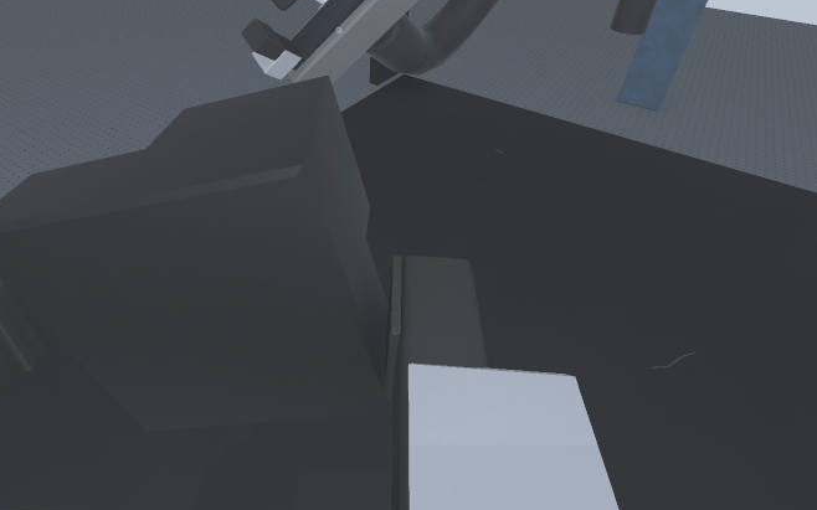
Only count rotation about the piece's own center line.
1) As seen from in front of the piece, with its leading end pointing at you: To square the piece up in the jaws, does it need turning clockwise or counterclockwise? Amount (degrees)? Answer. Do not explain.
17° counterclockwise
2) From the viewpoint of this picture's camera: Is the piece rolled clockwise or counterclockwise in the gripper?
Counterclockwise
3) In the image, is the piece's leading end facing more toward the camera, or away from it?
Away
